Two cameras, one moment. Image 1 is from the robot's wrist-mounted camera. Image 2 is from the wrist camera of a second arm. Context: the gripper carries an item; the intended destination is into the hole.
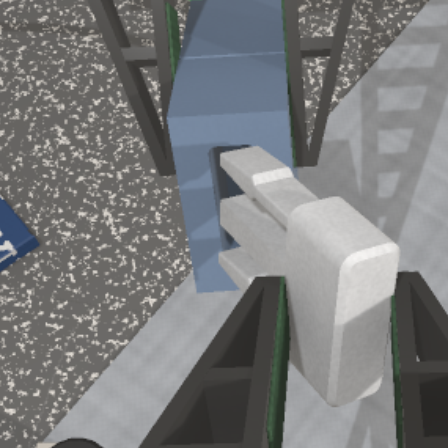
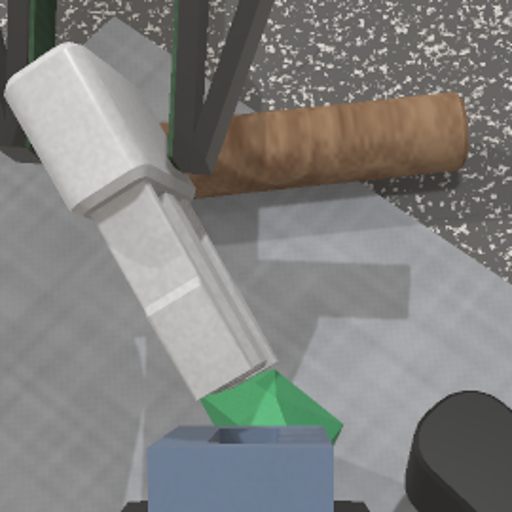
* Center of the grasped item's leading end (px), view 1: (238, 206)
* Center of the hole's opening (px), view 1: (239, 207)
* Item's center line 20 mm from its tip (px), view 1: (295, 262)
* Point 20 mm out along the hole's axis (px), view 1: (235, 269)
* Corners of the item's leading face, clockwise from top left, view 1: (219, 153), (259, 145), (255, 254), (218, 264)
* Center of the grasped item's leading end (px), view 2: (240, 380)
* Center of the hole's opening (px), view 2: (246, 435)
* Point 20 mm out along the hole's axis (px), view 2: (245, 278)
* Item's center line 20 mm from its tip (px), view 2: (160, 238)
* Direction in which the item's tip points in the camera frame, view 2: [0.49, 0.87, 0.09]
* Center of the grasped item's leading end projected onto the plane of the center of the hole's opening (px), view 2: (240, 437)
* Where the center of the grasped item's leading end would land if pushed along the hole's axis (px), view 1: (239, 185)
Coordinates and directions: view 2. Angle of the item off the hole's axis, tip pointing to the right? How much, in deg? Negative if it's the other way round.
29
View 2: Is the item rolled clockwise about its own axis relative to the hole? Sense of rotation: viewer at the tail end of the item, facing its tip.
Yes
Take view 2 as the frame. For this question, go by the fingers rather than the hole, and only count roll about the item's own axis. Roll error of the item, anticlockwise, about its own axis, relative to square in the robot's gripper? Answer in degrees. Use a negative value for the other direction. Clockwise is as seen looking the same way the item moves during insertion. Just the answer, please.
-9
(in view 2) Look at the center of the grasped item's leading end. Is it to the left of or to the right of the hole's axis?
Left
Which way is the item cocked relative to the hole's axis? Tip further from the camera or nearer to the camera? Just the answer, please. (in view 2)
Nearer
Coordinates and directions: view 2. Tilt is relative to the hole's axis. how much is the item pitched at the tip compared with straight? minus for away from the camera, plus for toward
+4°
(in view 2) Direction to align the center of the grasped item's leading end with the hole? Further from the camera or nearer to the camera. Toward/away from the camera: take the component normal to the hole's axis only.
Further
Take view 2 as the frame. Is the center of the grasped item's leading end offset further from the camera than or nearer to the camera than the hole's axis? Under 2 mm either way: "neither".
Nearer
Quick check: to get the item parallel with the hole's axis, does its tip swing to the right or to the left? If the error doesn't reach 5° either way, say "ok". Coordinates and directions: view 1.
Right
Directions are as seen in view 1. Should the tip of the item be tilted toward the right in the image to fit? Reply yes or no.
yes
